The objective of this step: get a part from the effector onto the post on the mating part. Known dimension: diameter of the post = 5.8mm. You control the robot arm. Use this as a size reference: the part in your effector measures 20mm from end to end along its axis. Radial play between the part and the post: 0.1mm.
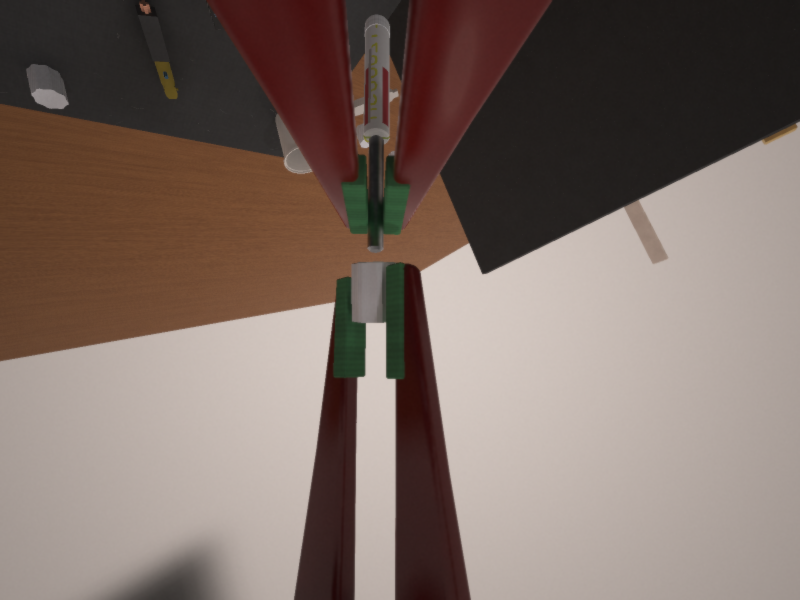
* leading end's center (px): x=376, y=263
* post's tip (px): x=375, y=250
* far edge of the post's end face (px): x=375, y=252
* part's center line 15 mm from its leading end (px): x=376, y=305
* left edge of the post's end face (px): x=369, y=250
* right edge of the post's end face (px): x=381, y=251
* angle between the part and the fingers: 12.5°
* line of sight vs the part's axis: 85.0°
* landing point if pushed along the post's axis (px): x=376, y=252
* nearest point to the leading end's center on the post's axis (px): x=375, y=262
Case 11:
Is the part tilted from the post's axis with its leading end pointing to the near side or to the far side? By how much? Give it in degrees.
12.5° to the near side
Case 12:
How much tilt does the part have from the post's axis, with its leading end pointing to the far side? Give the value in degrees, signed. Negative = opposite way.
-12.5
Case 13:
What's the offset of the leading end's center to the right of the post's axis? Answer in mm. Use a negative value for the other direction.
0.4
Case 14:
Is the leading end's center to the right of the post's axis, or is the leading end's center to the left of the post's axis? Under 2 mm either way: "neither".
neither
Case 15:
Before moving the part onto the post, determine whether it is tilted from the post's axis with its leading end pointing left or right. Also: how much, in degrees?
1.0° left
